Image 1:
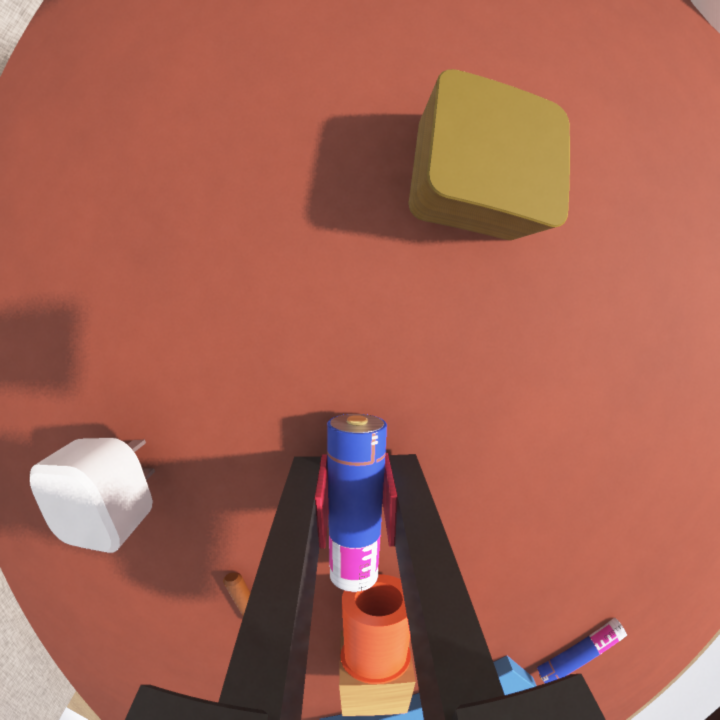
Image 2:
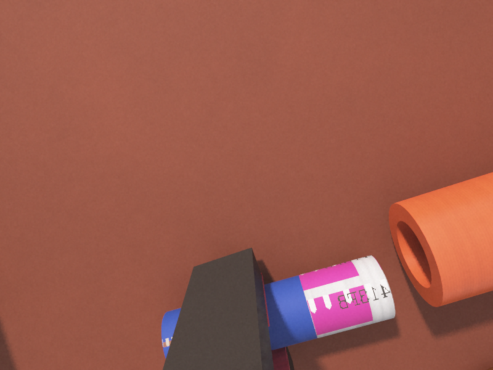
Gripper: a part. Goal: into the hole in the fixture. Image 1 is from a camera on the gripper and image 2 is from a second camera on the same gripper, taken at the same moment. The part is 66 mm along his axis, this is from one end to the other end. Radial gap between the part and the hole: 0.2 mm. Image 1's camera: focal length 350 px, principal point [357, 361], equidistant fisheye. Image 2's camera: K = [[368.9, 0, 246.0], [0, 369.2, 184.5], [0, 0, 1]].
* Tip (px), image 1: [353, 575]
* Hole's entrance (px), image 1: [378, 598]
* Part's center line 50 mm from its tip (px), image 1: [356, 465]
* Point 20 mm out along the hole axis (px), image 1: [380, 564]
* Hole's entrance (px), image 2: [412, 253]
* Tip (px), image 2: [382, 285]
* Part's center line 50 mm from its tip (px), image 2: [219, 329]
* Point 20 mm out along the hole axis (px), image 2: [342, 275]
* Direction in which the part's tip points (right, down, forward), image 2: [0.96, -0.28, -0.06]
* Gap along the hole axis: 0.009 m
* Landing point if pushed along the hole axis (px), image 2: [412, 276]
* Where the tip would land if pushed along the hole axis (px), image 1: [353, 590]
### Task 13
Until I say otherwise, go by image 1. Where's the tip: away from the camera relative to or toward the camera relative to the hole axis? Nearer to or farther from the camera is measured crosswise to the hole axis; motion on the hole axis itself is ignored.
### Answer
Away
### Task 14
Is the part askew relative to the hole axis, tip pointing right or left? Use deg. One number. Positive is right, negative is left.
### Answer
-1
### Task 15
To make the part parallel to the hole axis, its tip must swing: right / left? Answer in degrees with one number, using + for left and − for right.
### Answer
-1
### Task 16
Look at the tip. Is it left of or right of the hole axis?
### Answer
Left
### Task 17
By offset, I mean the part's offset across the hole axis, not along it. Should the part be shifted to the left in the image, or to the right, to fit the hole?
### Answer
It should be shifted to the right.
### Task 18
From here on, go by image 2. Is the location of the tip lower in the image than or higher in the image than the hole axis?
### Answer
Lower
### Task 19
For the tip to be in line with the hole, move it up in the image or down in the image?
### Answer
Up
